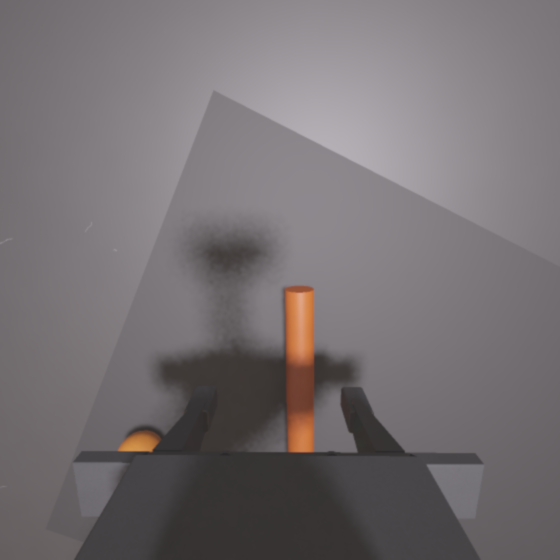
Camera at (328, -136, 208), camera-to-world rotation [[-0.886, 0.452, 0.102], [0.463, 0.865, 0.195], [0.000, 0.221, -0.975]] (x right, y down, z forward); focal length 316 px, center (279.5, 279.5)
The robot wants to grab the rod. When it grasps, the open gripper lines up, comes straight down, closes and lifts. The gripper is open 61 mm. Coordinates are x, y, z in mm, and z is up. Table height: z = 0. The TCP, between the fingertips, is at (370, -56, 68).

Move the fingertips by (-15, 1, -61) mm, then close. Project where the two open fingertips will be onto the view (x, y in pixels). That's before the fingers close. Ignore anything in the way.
(254, 336) and (344, 336)

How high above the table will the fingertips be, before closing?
6 mm

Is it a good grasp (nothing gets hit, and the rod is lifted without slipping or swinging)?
Yes
